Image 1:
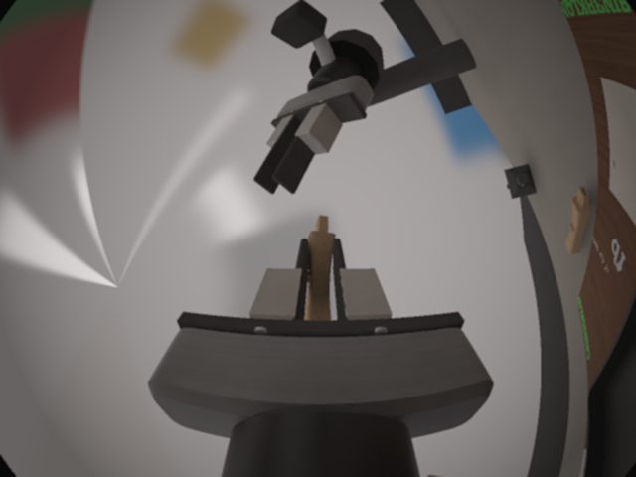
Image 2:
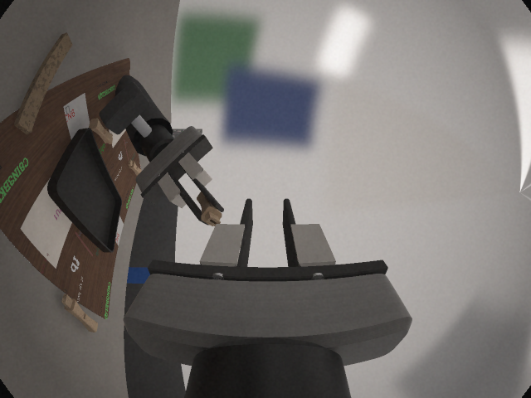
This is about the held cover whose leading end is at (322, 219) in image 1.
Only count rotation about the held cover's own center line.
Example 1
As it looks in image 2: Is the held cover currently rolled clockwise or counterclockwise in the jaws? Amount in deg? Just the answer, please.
12.3° counterclockwise
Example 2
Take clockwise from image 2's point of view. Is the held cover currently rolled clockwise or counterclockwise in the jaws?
counterclockwise
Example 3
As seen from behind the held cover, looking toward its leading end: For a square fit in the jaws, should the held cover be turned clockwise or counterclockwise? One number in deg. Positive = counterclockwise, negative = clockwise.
12.3
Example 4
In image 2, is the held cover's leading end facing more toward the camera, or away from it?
toward
